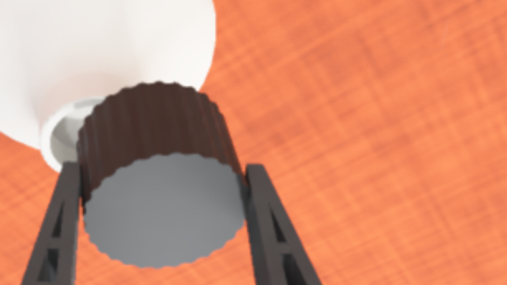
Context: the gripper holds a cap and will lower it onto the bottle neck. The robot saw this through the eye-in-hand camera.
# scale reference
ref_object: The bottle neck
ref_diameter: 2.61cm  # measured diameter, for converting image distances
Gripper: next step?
Shift the cap 0.012 m left and 0.006 m away from the camera. Then slide it straight on.
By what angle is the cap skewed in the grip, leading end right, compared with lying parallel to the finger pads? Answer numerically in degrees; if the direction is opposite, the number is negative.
-6
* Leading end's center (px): [151, 142]
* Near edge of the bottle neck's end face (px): [86, 100]
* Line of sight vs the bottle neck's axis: 41 degrees
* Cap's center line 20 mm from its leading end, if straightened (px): [164, 208]
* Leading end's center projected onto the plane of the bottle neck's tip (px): [145, 113]
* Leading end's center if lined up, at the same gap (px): [98, 170]
